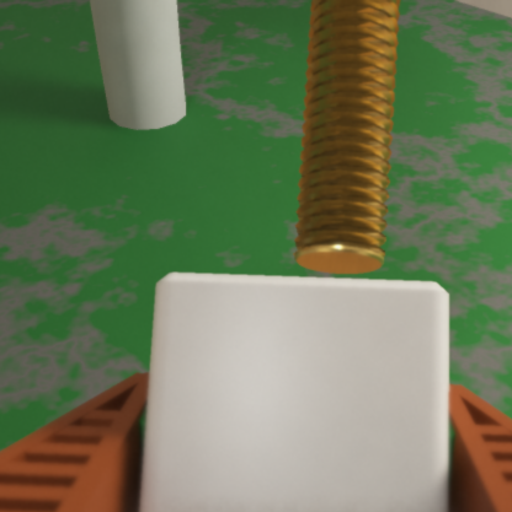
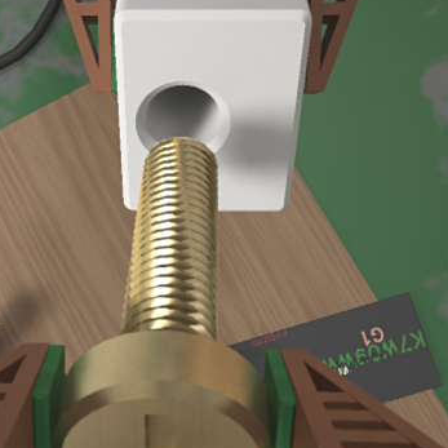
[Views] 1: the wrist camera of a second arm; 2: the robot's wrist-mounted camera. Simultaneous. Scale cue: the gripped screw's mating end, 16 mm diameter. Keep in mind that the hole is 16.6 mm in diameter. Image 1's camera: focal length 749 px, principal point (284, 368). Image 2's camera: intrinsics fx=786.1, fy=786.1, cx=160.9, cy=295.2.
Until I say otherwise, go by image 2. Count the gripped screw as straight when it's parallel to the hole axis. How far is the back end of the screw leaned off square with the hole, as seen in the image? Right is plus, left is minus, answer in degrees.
-2°
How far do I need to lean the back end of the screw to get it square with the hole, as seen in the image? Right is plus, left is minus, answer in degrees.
2°
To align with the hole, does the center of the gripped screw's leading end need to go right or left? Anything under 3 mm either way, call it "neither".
neither
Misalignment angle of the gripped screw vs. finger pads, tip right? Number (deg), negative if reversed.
+2
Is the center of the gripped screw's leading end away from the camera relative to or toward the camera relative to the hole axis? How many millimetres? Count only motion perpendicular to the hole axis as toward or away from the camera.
Away, 3.8 mm
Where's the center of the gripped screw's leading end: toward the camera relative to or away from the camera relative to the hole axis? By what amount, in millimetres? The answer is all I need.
Away, 3.8 mm
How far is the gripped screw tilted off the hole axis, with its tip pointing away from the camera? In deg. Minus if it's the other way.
+3
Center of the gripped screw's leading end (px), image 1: (338, 263)
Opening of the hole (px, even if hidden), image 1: (335, 320)
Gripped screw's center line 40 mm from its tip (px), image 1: (352, 44)
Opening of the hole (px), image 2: (182, 124)
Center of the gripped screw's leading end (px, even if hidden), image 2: (180, 168)
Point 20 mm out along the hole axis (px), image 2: (182, 178)
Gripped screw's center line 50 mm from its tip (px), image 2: (169, 331)
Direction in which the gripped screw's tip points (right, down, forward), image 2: [0.05, -0.65, 0.76]
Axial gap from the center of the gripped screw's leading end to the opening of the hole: 11.0 mm
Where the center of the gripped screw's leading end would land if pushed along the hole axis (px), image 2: (180, 139)
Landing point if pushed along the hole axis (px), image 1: (337, 325)
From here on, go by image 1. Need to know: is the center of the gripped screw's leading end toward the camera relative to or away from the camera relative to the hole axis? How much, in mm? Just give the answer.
Away, 3.9 mm
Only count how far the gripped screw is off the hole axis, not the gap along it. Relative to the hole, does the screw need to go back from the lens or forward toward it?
Forward toward the lens, 3.9 mm.
